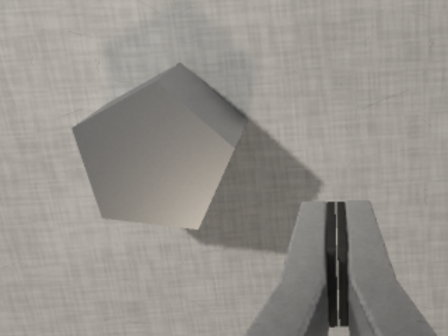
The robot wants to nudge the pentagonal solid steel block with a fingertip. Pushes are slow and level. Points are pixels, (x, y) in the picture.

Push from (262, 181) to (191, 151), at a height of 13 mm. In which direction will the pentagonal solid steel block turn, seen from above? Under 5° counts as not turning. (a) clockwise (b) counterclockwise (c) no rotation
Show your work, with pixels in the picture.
In the picture, it goes mostly left.
The center of mass is at (165, 147). Projected to the push's height, it's at (170, 141).
The push's line passes through the center of mass.
Pushing left, through the center of mass, slides it with almost no turn.
Answer: c
